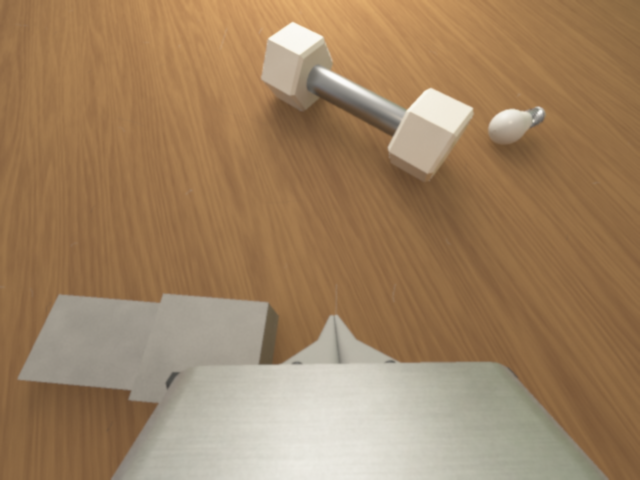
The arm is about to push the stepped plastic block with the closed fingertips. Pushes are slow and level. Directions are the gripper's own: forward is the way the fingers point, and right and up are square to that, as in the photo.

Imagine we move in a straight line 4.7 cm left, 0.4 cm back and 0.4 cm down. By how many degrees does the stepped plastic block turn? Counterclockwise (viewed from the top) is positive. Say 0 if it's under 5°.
0
